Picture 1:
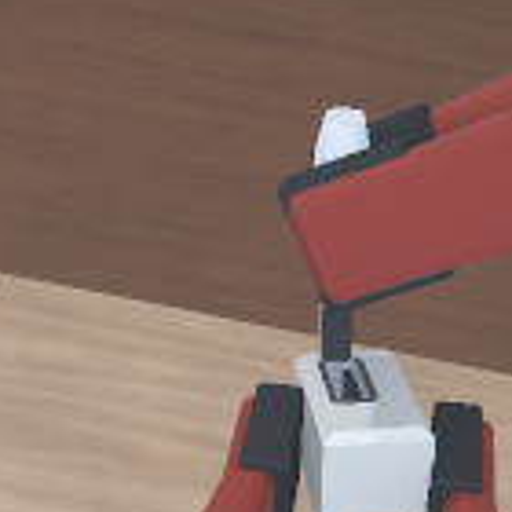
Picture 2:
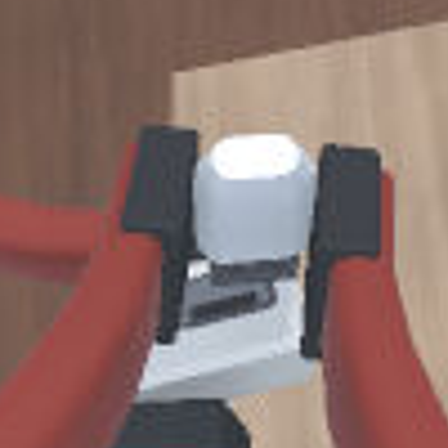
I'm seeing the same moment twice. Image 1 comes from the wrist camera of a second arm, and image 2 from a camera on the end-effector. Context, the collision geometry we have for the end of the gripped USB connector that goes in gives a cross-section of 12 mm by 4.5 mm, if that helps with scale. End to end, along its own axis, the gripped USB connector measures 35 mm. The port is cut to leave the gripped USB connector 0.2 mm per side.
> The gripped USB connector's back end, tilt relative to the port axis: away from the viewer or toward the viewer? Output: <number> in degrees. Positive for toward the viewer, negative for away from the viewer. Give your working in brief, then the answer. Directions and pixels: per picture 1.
If it were straight, the gripped USB connector would be seen about 65° from end-on
It's seen about 65° from end-on
Its back end leans 65 - 65 = 0°
Answer: 0
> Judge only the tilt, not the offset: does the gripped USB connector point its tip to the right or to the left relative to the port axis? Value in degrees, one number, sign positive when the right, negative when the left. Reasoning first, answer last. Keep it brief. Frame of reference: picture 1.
Tip at [335, 342]
30 mm back along its center line: [344, 148]
If it were straight, that would be at [341, 149]
The difference has a component of 3.0 px to the right
At about 7.12 px/mm, that's 3.0 / 7.12 = 0.4 mm
Its back end leans asin(0.4 / 30) = 1° that way, so its tip points to the left
Answer: -1
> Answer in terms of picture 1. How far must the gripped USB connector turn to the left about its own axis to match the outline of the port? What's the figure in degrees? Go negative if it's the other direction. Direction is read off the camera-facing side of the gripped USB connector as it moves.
-9
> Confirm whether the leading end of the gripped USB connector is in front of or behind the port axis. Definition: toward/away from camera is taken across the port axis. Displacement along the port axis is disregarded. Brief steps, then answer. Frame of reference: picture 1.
Picture 1: tip at [335, 342], port at [347, 379]
Picture 2: tip at [252, 268], port at [221, 295]
Let g be the gap along the axis, d the offset away from picture 1's camera, and s the offset to the right in picture 1
s ≈ -2.0 mm
In picture 1 it looks 5.6 mm out along the axis: 0.89 g + 0.46 d = 5.6
In picture 2 it looks 4.4 mm across the axis (right is positive): 1.0 d - 0.01 s = 4.4
Solving: g = 4.0 mm, d = 4.4 mm
Answer: Behind
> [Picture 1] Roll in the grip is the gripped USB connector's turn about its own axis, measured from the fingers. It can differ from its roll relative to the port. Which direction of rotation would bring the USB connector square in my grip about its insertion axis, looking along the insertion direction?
Clockwise
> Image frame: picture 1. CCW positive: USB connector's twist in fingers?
+12°
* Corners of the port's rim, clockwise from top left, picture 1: [324, 362], [355, 360], [371, 398], [338, 400]
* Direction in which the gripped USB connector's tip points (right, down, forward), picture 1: [-0.05, 0.91, 0.40]
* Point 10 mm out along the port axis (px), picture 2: [219, 267]
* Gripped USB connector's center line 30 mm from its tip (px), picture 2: [254, 173]
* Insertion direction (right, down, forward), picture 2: [0.00, 0.54, 0.84]
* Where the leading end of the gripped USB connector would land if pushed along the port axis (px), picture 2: [252, 279]
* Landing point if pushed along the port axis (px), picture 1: [334, 366]
